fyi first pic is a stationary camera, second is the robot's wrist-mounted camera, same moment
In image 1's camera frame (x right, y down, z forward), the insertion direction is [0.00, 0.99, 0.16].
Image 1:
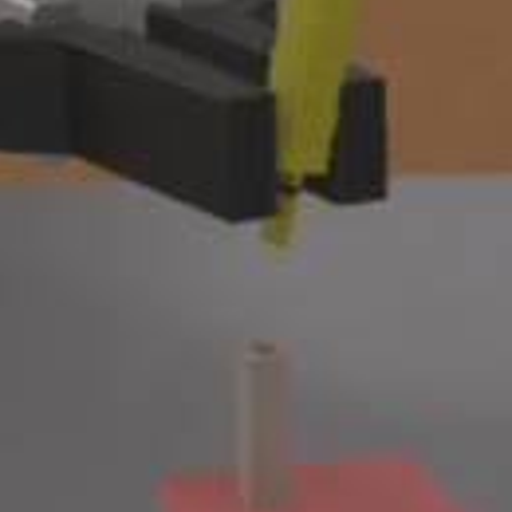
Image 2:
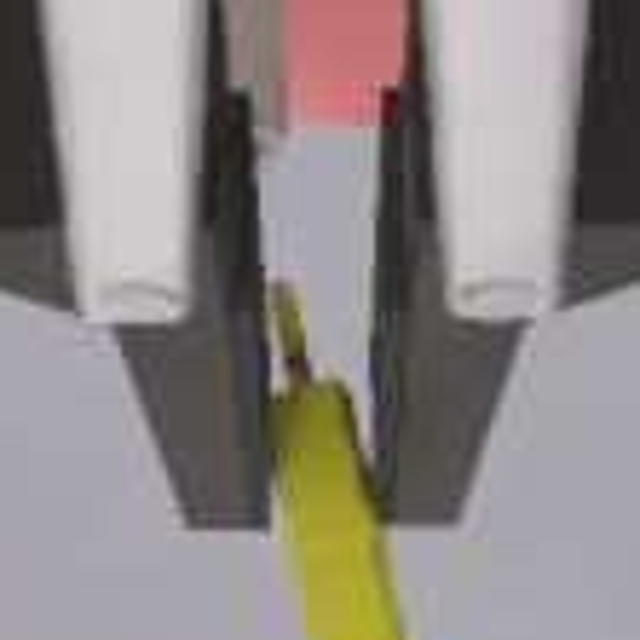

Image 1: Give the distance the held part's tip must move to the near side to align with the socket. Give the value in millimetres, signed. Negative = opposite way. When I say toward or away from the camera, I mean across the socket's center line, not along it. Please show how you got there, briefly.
Image 1: tip at [275, 244], socket at [262, 349]
Image 2: tip at [280, 288], socket at [249, 152]
Let g be the gap along the axis, d the offset away from image 1's camera, and s the offset to the right in image 1
s ≈ 1.9 mm
In image 1 it looks 13.0 mm out along the axis: 0.96 g + 0.28 d = 13.0
In image 2 it looks 10.9 mm out along the axis: 0.87 g - 0.44 d + 0.22 s = 10.9
Solving: g = 13.0 mm, d = 1.9 mm
Answer: 1.9
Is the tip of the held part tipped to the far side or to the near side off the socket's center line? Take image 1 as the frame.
Near side
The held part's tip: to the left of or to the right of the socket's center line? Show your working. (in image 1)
Tip at [275, 244], socket at [262, 349]
Gap along the axis ≈ 13.0 mm
Pushed straight in, it lands at [277, 345]
Its miss has a component of 15.1 px right
Scale that way ≈ 8.02 px/mm
Offset = 15.1 / 8.02 = 1.9 mm
Answer: Right
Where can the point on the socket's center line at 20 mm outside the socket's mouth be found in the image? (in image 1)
[259, 193]
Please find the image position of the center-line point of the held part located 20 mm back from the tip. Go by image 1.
[304, 88]
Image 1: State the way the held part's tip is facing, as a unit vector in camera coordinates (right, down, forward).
[-0.18, 0.98, 0.09]
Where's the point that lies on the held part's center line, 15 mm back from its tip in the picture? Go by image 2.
[318, 456]
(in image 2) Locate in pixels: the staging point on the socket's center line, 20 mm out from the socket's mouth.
[251, 370]
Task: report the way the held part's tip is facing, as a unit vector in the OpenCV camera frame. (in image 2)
[-0.21, -0.95, 0.21]
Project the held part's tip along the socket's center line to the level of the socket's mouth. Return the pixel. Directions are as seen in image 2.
[278, 148]
